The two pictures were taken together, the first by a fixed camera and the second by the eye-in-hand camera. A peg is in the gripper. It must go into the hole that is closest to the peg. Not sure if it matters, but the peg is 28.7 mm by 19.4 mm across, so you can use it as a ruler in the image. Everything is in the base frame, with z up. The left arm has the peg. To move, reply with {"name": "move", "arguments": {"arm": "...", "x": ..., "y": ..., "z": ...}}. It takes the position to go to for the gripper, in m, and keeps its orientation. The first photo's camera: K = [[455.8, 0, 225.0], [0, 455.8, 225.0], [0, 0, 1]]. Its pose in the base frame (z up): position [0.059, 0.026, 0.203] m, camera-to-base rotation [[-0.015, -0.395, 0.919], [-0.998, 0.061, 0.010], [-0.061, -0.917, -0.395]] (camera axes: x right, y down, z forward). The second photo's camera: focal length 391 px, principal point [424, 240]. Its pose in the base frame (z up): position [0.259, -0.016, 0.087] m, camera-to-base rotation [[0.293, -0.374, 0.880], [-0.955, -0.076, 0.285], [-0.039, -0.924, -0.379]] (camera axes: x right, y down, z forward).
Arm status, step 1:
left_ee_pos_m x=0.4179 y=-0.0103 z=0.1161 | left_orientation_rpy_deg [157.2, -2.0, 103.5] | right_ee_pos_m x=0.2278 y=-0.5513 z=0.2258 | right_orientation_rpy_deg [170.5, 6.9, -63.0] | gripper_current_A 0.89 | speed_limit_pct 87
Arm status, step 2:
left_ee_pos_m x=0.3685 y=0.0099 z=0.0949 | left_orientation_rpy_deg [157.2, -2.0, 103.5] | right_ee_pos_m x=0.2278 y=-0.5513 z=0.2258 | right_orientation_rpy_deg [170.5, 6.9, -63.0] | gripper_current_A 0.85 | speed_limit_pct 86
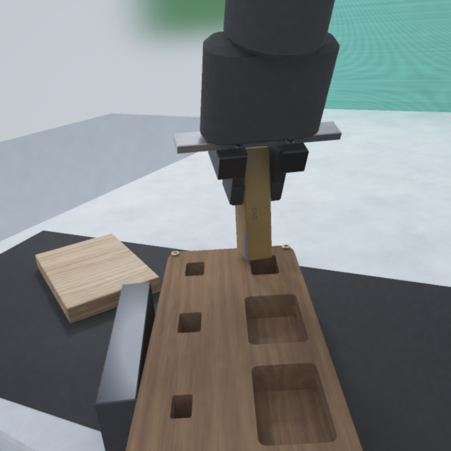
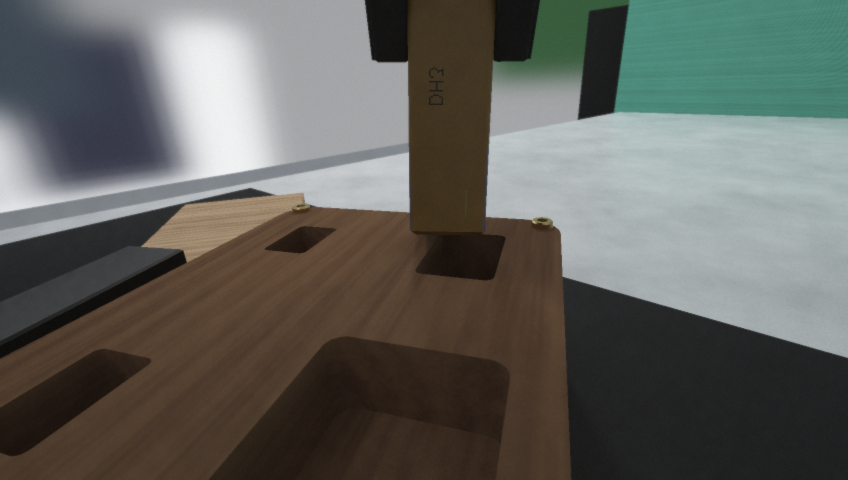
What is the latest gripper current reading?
0.85 A
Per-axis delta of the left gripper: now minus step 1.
x=-0.0494 y=0.0202 z=-0.0212
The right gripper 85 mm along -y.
{"name": "move", "arguments": {"arm": "right", "x": 0.2278, "y": -0.6363, "z": 0.2258}}
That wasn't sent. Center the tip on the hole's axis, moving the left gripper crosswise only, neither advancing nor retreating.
{"name": "move", "arguments": {"arm": "left", "x": 0.3609, "y": 0.0034, "z": 0.0949}}
